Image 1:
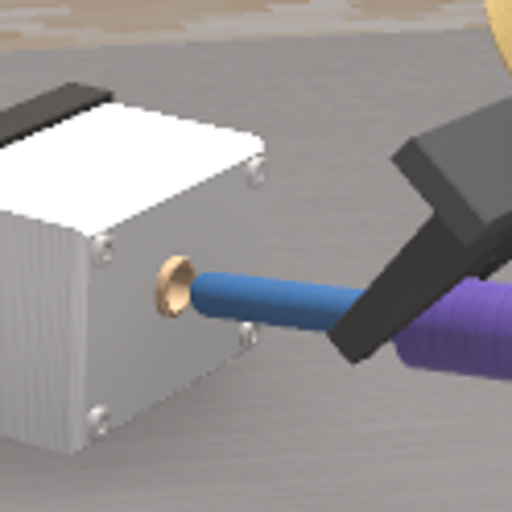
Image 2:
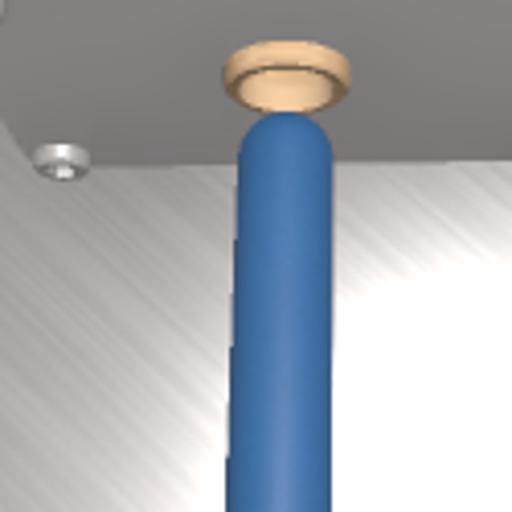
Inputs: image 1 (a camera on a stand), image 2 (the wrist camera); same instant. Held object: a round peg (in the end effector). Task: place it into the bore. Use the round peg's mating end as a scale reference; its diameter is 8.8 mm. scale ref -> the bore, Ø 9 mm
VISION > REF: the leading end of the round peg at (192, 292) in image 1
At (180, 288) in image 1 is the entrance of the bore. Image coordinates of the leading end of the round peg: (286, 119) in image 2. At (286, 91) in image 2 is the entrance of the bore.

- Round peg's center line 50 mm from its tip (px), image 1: (428, 322)
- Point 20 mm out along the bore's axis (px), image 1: (271, 312)
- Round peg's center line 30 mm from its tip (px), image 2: (280, 436)
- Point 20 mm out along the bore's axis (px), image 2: (285, 300)
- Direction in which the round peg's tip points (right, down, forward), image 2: [0.02, -0.91, 0.41]
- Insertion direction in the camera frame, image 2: [0.01, -0.96, 0.29]
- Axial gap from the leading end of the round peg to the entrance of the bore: 2.8 mm
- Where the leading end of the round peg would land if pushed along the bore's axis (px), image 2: (286, 91)
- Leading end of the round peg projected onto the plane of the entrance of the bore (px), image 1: (180, 288)
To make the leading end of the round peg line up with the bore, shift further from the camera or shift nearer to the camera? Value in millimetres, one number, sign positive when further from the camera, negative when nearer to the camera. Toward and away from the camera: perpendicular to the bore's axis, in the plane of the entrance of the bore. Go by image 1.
0.0
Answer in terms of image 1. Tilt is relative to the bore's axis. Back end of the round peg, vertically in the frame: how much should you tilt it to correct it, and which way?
6°, down
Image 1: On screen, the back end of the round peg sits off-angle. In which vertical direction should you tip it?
Down
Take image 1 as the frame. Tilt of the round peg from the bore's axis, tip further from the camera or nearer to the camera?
Further
